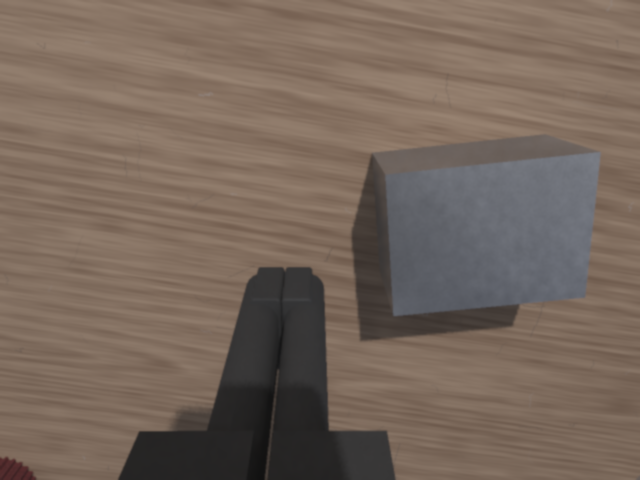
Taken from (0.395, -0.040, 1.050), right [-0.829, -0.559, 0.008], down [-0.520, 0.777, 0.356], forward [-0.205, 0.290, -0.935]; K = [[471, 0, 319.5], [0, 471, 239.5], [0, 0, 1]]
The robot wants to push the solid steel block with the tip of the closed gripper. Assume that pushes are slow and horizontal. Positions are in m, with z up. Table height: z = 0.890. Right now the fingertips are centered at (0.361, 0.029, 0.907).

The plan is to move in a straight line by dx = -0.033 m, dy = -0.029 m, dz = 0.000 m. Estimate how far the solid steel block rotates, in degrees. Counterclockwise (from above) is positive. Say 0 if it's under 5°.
19

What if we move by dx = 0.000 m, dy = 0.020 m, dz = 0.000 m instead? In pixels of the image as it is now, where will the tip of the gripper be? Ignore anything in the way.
(255, 341)
